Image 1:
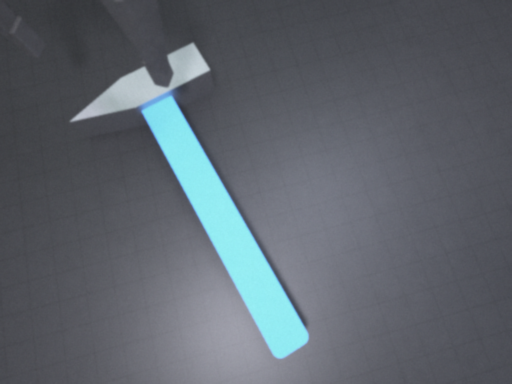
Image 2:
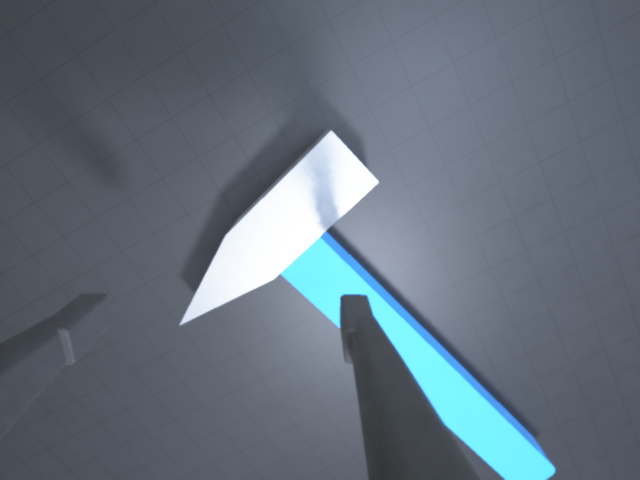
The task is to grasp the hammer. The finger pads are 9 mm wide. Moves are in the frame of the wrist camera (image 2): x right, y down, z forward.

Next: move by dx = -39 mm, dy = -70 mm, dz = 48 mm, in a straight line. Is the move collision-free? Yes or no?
No
